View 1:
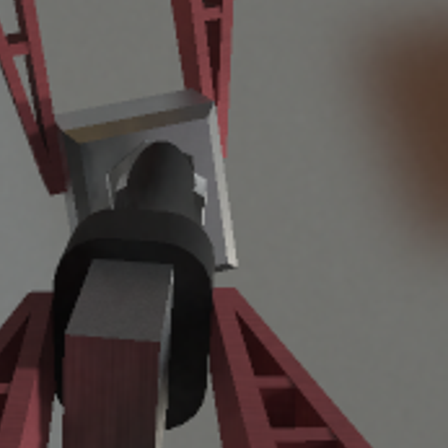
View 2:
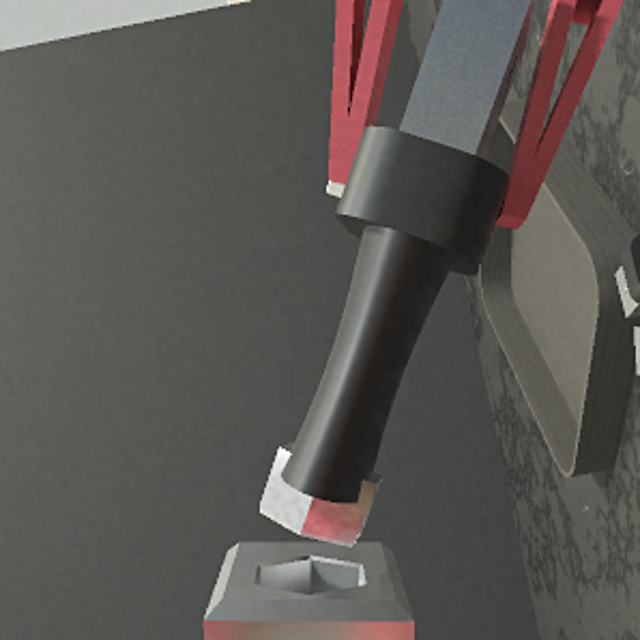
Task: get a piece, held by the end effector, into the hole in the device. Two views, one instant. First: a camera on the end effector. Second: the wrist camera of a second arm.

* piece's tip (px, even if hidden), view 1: (163, 199)
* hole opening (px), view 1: (153, 189)
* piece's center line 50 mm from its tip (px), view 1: (126, 351)
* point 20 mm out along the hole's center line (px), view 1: (186, 223)
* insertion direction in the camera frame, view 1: [-0.24, -0.18, 0.96]
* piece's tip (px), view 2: (310, 524)
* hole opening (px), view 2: (310, 573)
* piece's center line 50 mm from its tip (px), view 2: (447, 138)
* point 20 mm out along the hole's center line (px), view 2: (310, 425)
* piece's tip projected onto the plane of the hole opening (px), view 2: (310, 574)
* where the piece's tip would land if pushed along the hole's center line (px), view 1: (152, 188)
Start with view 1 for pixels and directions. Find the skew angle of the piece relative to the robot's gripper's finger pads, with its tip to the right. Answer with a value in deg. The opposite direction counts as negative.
7
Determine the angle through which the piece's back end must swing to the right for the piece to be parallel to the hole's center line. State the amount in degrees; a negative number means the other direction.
19
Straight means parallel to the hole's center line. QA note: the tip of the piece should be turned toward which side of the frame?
Left
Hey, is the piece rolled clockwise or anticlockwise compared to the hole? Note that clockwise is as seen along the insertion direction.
clockwise
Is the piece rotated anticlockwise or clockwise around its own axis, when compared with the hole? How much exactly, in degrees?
clockwise, 11°
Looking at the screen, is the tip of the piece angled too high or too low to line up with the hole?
Too high
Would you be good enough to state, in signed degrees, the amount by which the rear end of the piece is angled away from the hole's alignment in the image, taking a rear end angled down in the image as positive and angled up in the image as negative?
+4°
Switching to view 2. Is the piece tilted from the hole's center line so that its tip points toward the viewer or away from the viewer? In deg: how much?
toward, 1°
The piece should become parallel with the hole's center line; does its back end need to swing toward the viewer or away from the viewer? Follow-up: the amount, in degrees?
toward, 1°
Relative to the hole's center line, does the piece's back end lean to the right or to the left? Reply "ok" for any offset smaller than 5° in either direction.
right
